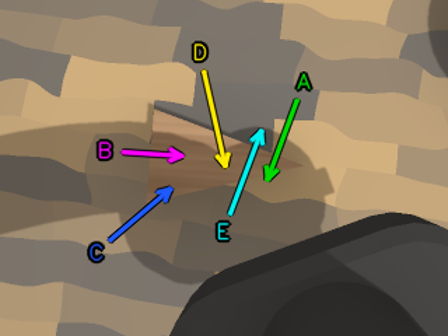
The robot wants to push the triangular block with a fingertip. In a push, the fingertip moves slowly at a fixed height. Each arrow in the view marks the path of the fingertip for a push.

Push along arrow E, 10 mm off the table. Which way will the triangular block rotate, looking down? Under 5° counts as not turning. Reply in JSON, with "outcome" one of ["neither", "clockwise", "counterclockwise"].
{"outcome": "counterclockwise"}
